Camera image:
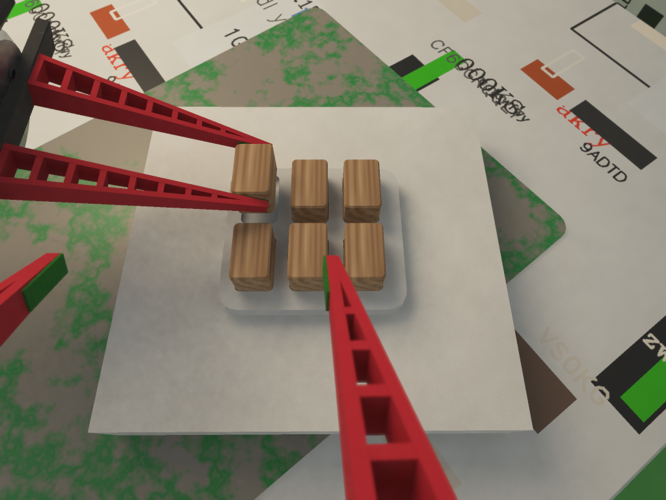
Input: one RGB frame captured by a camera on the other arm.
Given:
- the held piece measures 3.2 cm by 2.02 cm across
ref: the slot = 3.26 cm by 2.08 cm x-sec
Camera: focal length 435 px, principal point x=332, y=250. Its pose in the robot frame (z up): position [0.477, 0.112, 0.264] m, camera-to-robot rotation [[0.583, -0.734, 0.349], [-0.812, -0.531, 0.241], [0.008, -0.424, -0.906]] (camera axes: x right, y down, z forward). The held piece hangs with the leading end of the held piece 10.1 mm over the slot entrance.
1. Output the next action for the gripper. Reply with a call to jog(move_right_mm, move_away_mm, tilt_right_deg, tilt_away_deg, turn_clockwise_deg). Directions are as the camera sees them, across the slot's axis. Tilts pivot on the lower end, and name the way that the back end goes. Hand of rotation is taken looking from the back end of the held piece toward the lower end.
jog(0.0, 0.0, 0, 0, 0)

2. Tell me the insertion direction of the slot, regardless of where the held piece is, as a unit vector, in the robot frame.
[0.00, 0.00, -1.00]

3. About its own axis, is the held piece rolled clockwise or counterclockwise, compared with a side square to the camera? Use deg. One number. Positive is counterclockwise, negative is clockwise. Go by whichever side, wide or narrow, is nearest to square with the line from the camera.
-17

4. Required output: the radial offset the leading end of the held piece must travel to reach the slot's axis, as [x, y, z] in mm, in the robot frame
[0.0, 0.0, 0.0]

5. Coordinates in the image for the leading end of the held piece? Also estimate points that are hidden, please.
x=258, y=189

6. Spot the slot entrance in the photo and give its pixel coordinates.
x=260, y=198

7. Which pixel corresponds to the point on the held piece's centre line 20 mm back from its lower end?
x=252, y=168

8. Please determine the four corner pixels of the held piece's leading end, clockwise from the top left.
x=244, y=167, x=275, y=167, x=273, y=212, x=239, y=212

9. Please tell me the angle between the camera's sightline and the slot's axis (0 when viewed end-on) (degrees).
33°

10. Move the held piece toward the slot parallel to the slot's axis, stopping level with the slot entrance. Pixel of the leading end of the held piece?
x=260, y=198

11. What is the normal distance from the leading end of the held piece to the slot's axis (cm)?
0.00 cm
